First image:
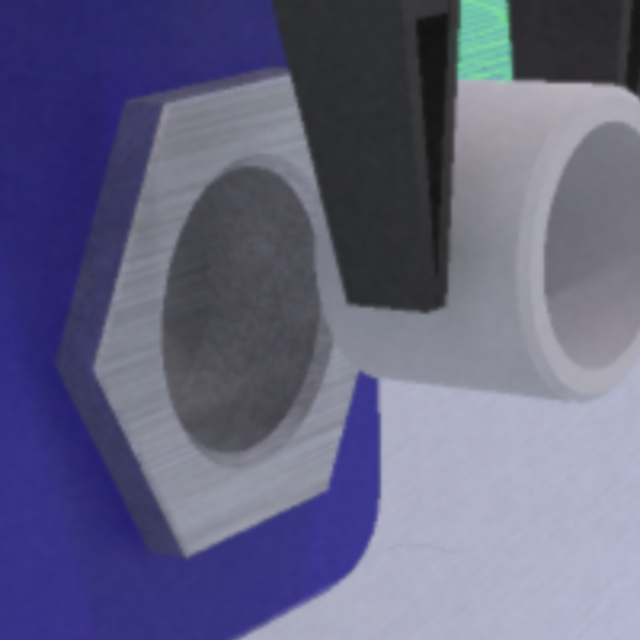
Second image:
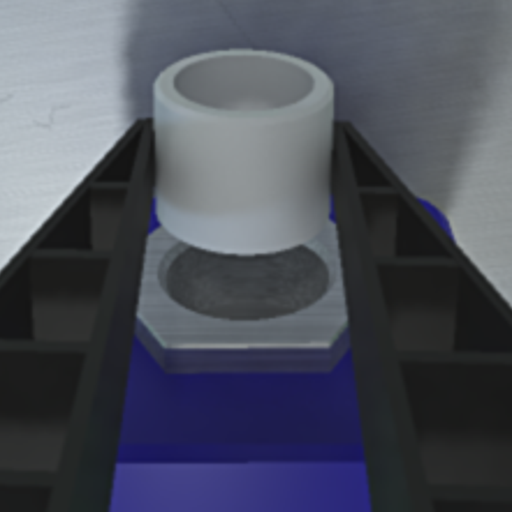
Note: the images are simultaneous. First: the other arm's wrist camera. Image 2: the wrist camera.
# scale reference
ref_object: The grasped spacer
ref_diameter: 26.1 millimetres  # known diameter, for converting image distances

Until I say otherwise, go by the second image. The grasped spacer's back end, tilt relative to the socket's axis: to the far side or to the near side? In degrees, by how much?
near side, 1.6 degrees

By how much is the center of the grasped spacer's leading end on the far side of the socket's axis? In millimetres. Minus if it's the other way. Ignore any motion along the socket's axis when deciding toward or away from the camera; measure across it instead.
-9.0

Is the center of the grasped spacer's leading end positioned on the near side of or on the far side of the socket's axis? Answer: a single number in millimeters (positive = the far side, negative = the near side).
-9.0

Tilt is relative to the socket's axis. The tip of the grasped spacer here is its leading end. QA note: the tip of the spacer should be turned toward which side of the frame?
Right

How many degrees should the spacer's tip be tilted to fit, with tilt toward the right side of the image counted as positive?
2.4°
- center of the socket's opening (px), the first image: (254,313)
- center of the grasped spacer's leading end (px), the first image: (400,231)
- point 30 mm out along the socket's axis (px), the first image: (537,348)
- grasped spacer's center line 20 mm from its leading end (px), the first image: (599,246)
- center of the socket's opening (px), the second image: (246,268)
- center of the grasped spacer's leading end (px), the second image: (242,207)
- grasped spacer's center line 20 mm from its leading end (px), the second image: (243,85)
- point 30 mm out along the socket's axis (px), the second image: (240,98)
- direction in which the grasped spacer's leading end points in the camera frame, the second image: [0.01, 0.95, 0.32]
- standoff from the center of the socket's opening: 16.1 mm
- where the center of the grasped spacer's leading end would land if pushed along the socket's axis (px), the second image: (246,299)
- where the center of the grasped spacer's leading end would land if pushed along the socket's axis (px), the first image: (251,216)
